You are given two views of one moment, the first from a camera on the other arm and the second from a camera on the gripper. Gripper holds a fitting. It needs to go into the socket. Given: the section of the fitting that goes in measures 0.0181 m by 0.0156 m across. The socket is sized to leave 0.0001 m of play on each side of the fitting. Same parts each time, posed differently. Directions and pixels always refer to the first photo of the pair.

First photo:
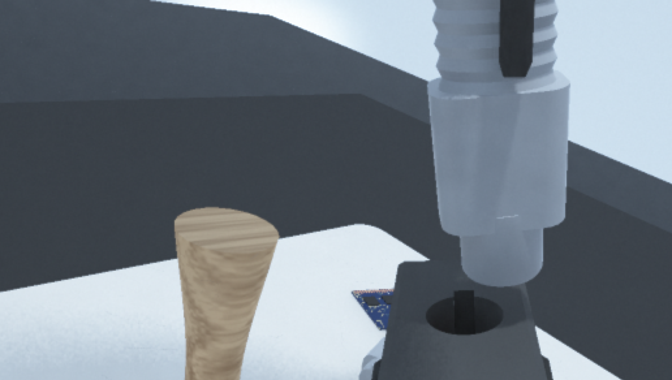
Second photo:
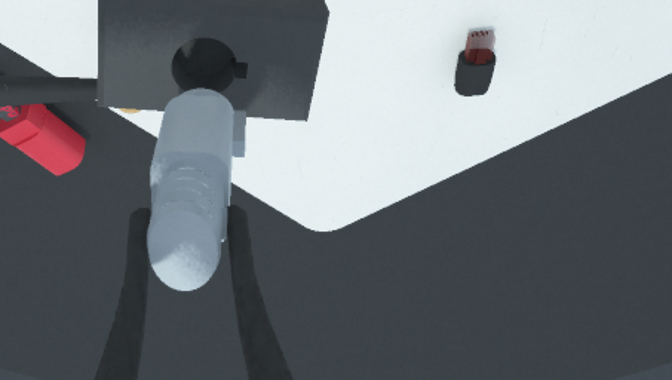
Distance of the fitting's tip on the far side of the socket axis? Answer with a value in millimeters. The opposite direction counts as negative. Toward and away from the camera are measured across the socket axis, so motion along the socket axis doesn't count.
0
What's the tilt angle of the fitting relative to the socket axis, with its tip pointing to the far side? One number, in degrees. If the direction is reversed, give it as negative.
5.2
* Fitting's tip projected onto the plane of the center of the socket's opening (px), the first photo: (501, 313)

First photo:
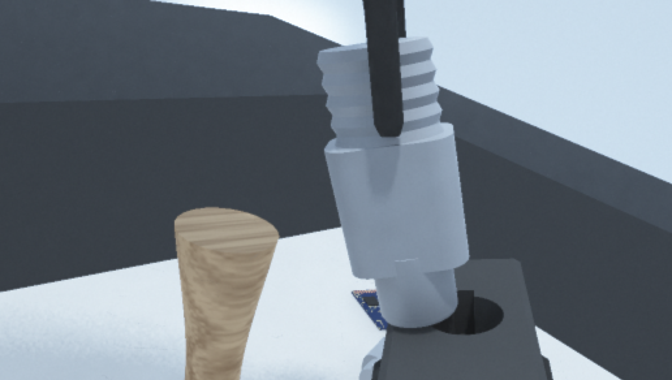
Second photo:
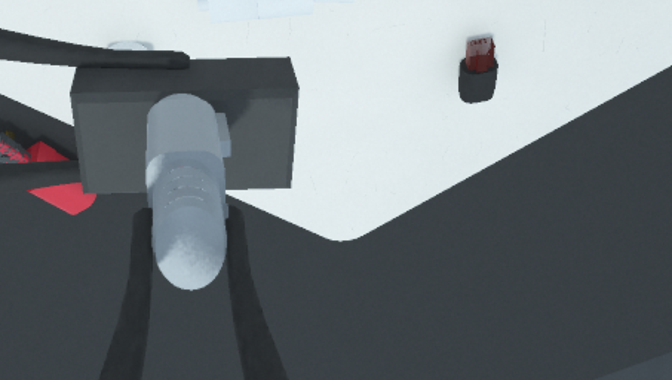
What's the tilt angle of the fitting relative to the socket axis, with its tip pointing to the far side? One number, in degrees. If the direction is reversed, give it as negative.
-1.5
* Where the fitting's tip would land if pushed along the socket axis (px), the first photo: (420, 315)

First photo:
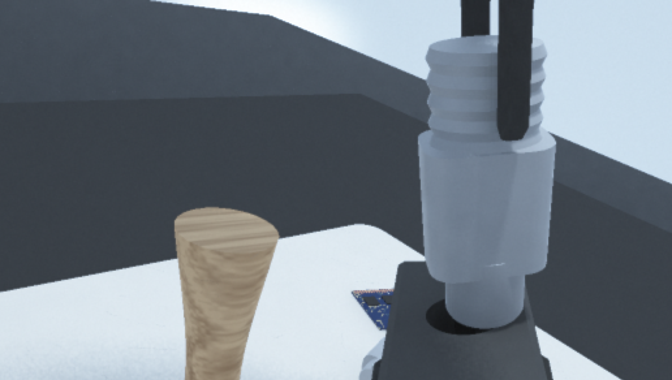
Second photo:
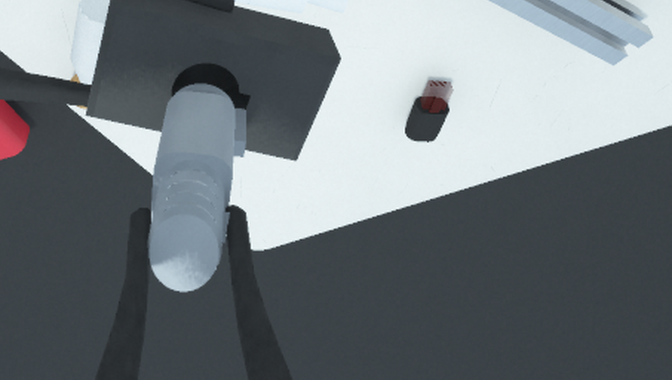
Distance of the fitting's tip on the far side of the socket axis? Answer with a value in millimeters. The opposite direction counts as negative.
0
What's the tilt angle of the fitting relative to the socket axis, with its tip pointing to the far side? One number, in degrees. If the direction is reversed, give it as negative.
5.7
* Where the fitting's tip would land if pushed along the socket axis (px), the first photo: (484, 313)

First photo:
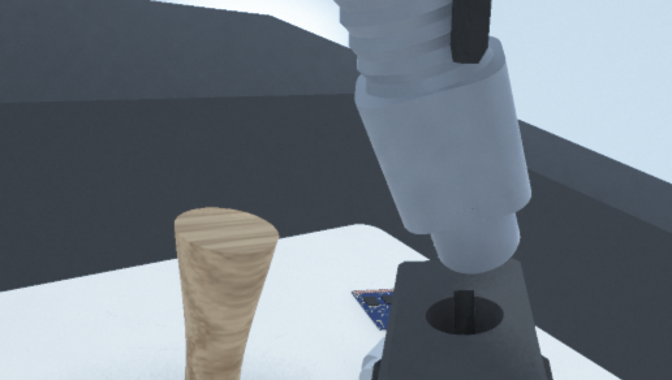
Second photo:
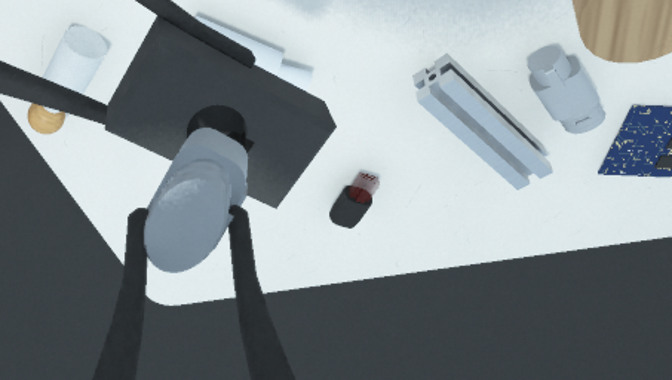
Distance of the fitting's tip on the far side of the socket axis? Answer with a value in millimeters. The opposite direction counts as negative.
-3
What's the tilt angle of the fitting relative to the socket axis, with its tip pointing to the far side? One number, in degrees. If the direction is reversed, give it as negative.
17.3
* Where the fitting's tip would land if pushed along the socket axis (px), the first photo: (479, 320)
